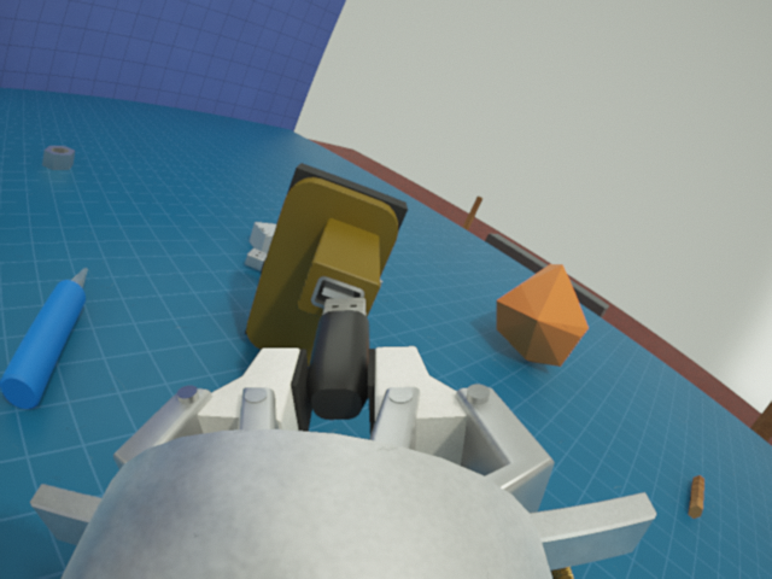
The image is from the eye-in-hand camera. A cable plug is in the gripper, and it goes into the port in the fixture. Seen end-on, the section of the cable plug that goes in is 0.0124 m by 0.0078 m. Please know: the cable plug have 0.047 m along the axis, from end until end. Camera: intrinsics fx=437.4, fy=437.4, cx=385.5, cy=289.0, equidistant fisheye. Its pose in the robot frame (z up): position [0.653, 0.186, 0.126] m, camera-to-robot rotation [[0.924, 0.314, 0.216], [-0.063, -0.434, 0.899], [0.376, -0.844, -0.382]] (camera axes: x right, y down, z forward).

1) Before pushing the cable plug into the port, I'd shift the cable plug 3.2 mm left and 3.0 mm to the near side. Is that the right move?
No. Twist the cable plug 23° clockwise, as seen from its rear end. Then make that move, and push it straight in.
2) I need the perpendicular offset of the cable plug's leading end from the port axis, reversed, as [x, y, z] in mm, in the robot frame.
[-3.7, 0.2, 2.3]
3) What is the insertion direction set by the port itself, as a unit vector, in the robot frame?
[0.04, 1.00, 0.00]
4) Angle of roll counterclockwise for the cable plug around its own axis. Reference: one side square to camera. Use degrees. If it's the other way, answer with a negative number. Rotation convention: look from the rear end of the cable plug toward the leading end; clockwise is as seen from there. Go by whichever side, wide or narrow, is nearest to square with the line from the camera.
9
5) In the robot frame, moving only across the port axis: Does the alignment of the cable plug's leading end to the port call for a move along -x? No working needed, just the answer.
Yes
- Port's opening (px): (337, 297)
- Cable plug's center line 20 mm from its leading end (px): (342, 342)
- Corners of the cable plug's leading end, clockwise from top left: (325, 298), (365, 297), (366, 319), (327, 320)
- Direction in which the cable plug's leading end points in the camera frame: [-0.03, -0.42, 0.91]
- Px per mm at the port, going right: 3.2
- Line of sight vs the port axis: 26°
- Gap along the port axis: 1.3 mm
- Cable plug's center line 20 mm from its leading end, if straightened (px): (341, 342)
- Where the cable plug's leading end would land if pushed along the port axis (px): (346, 307)
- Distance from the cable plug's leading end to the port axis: 4.4 mm
